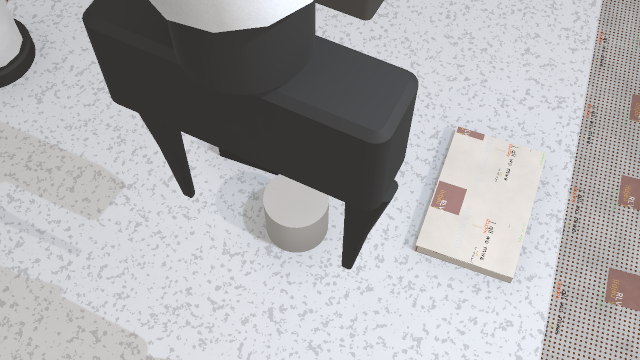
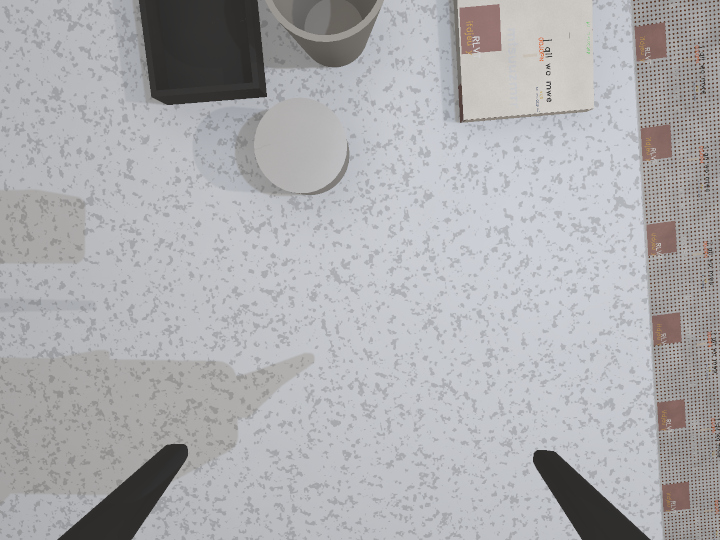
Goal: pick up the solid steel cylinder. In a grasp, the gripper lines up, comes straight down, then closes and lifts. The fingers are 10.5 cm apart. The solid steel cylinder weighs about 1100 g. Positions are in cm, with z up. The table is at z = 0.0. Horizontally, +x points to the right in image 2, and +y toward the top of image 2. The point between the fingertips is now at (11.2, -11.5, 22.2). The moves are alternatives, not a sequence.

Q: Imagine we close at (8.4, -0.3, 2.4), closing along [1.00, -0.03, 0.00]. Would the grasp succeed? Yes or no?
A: Yes

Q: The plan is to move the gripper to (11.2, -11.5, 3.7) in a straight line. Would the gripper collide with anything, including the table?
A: No.

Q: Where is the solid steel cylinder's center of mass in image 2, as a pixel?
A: (305, 150)

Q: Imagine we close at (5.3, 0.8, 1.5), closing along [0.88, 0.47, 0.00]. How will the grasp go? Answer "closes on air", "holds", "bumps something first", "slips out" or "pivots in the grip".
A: slips out

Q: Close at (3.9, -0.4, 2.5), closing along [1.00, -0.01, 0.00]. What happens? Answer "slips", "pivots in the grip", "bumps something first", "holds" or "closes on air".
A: bumps something first

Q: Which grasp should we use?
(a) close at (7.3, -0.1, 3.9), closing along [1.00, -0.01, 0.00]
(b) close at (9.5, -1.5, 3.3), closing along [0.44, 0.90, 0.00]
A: (a)

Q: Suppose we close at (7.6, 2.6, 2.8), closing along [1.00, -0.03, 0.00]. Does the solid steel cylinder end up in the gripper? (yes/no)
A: no

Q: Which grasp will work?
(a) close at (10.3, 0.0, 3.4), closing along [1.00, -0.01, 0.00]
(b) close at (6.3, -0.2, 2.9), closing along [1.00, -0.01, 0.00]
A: (b)

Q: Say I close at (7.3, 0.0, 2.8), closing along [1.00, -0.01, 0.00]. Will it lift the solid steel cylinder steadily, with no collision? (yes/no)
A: yes

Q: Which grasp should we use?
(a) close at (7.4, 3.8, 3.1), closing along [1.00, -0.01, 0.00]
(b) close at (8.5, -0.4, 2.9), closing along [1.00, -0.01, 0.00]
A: (b)
